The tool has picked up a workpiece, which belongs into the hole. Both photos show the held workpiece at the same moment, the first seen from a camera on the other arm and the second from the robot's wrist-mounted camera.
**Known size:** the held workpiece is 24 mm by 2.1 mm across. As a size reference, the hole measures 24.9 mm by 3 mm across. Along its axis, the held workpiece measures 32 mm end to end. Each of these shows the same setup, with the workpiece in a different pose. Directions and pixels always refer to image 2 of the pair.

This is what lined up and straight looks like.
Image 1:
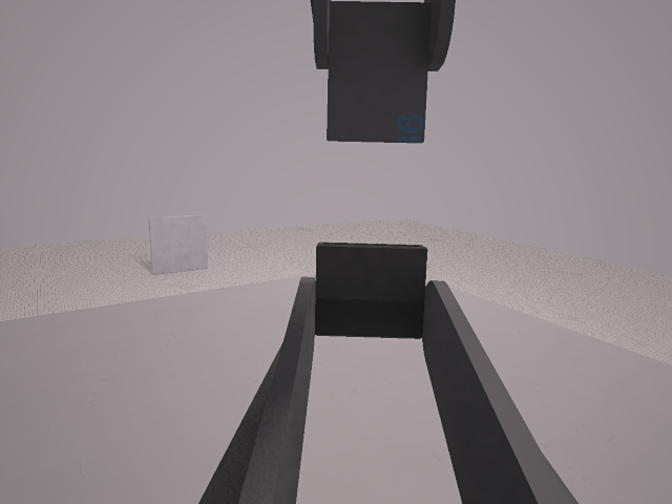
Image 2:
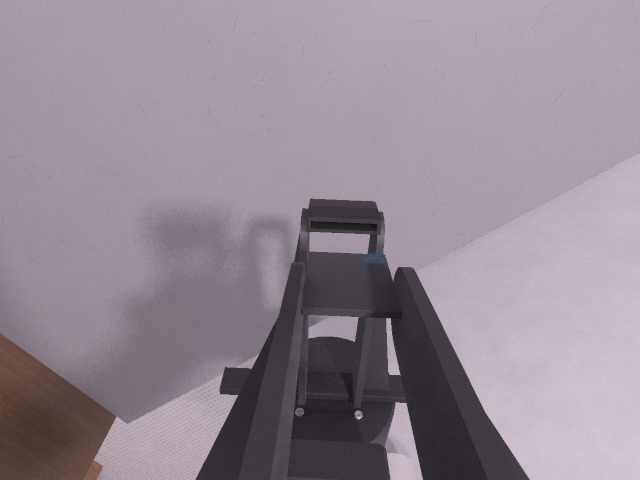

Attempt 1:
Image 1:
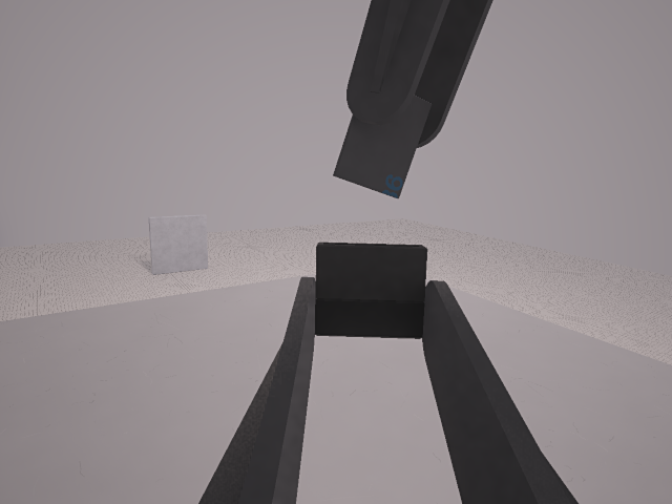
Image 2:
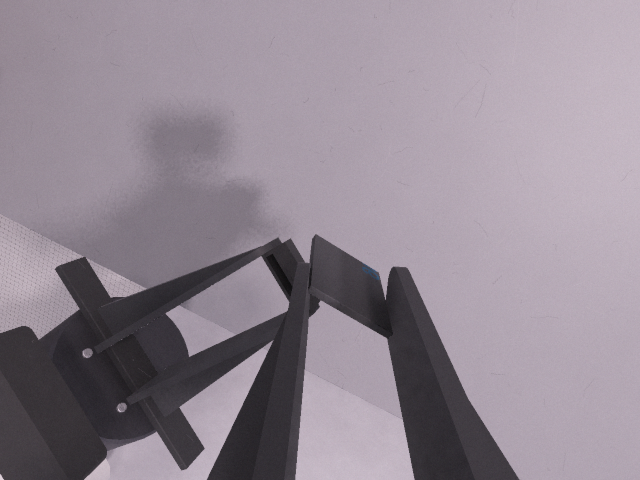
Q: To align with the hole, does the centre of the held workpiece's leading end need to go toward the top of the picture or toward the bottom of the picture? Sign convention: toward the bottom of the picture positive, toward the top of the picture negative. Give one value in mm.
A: +14.6

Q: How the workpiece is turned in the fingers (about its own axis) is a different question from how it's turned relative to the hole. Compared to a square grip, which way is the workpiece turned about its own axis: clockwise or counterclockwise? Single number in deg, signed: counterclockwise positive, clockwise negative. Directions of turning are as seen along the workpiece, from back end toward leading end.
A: -31

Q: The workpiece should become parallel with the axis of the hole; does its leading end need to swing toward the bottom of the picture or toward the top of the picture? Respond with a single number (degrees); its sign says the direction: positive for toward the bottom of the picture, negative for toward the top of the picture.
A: +14
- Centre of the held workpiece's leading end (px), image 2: (345,255)
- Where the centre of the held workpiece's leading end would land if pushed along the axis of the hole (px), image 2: (351,247)
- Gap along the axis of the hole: 14.8 mm

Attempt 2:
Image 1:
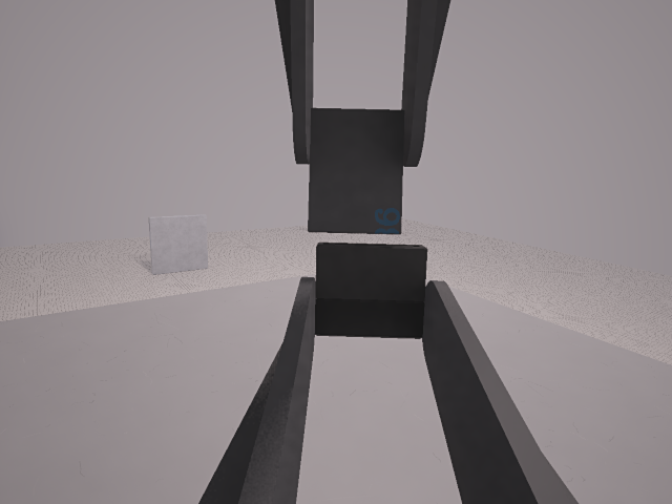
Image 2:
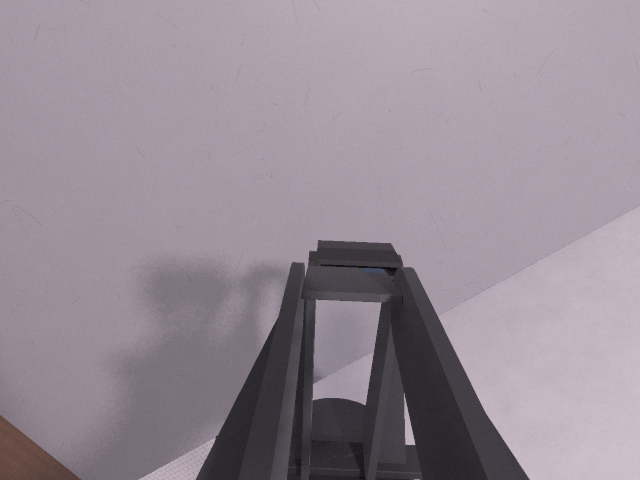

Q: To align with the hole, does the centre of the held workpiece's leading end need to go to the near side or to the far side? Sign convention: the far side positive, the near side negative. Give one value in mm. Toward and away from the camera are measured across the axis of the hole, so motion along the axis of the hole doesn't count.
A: +1.7

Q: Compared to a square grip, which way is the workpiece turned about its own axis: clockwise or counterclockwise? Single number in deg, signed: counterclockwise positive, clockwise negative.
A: 0

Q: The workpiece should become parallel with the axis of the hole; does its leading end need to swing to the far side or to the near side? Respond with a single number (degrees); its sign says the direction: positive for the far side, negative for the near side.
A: -8
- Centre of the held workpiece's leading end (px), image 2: (345,270)
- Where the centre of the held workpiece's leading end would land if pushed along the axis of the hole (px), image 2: (345,267)
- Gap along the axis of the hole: 2.7 mm

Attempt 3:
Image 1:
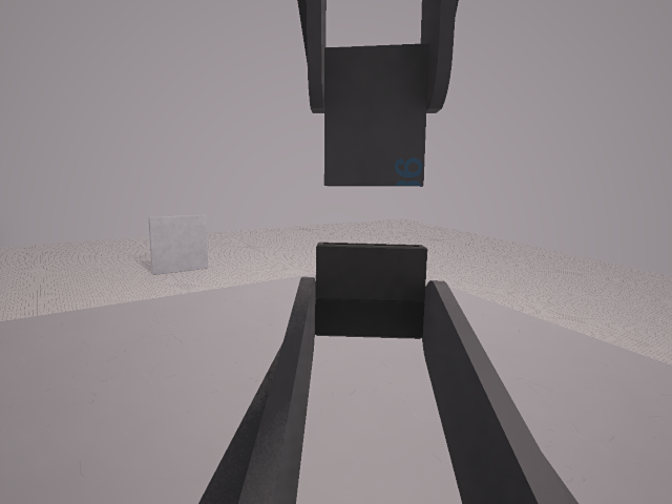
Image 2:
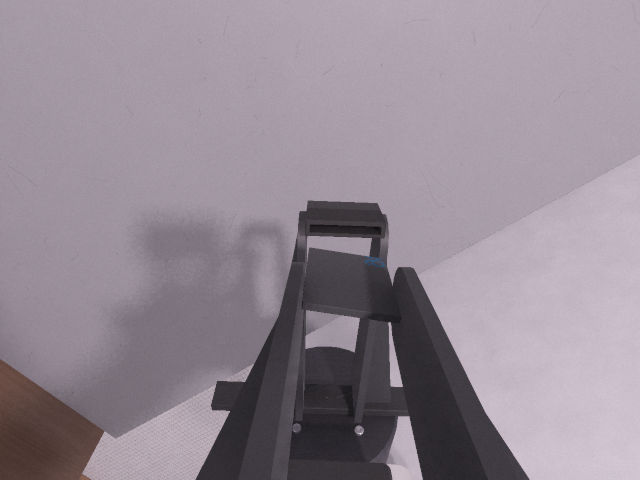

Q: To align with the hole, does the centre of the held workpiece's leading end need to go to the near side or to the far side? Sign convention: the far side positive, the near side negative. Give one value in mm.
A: -3.1

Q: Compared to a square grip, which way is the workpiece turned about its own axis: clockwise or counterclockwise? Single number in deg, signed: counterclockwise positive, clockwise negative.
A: -7

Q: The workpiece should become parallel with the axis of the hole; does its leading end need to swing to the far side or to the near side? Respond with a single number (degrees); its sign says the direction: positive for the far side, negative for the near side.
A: +1
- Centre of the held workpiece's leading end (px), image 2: (346,255)
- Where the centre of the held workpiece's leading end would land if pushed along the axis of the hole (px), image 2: (344,238)
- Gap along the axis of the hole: 14.8 mm

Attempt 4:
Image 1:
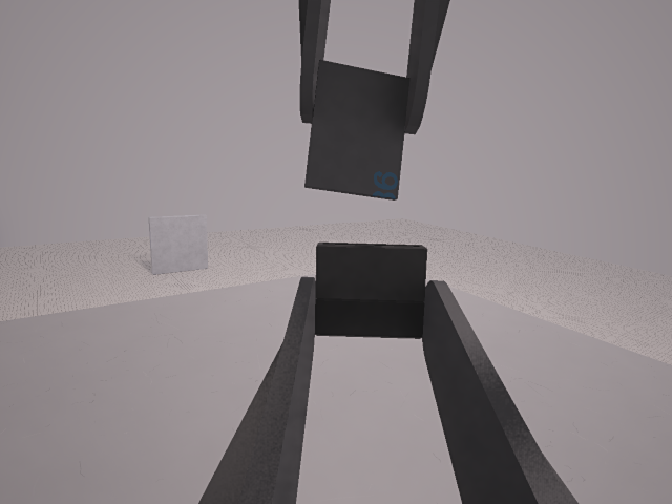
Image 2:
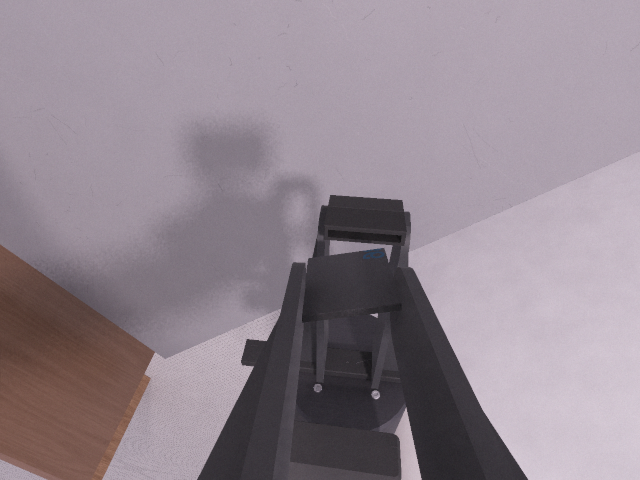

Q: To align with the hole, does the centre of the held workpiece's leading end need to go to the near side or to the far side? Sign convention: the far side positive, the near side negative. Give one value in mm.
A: +0.4

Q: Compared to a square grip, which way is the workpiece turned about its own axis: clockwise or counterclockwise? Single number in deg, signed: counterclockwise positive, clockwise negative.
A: +12

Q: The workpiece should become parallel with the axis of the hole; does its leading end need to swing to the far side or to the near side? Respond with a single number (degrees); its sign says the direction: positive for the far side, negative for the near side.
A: -10
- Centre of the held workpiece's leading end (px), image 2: (346,255)
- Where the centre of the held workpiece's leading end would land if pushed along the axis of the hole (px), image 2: (348,234)
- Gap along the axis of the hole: 12.8 mm
